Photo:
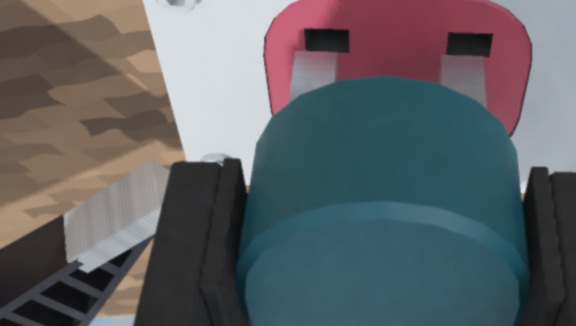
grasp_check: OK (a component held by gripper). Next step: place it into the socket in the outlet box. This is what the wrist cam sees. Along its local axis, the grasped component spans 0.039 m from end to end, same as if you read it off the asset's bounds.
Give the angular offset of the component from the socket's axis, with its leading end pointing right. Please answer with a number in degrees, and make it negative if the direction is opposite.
0
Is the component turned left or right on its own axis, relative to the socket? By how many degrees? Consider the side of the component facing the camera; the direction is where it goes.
0 deg
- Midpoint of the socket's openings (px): (396, 88)
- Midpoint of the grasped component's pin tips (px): (387, 107)
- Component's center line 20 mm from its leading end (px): (384, 202)
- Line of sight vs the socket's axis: 43 deg
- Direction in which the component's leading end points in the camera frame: [0.02, -0.81, 0.59]
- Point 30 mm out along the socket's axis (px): (393, 234)
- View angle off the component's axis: 44 deg
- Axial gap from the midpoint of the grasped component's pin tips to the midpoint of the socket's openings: 0.0033 m
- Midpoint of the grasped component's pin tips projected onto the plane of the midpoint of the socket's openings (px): (387, 93)
